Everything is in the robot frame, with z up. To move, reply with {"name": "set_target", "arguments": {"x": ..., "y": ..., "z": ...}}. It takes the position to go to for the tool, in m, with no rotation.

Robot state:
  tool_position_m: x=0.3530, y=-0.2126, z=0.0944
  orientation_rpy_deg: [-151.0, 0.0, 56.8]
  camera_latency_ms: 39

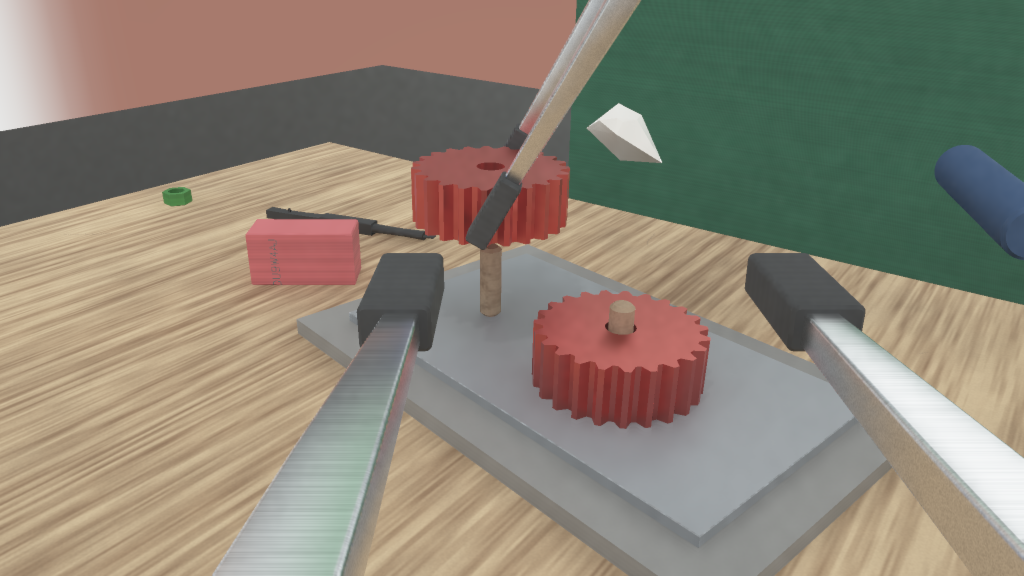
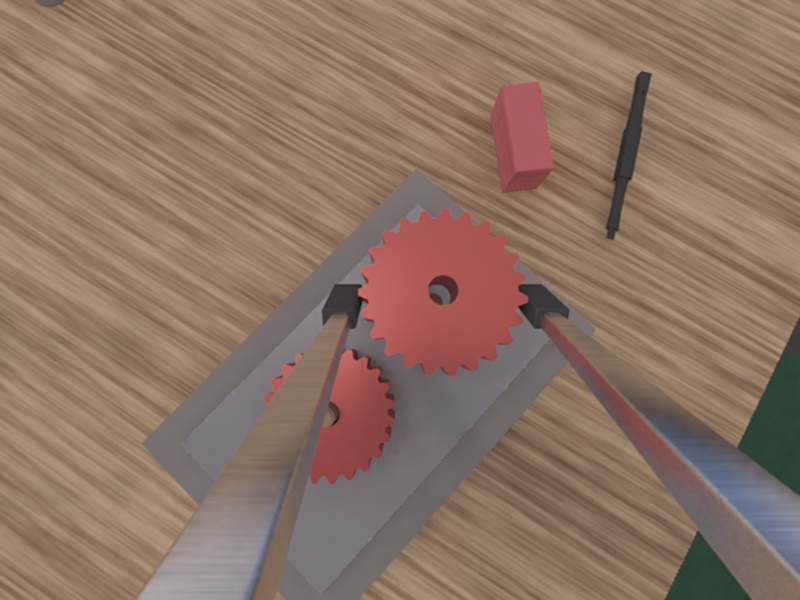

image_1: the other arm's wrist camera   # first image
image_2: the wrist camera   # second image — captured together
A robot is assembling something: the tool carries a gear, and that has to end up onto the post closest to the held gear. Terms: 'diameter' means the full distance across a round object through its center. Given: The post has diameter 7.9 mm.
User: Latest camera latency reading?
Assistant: 39 ms
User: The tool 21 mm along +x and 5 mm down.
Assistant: {"name": "set_target", "arguments": {"x": 0.3740, "y": -0.2126, "z": 0.0894}}
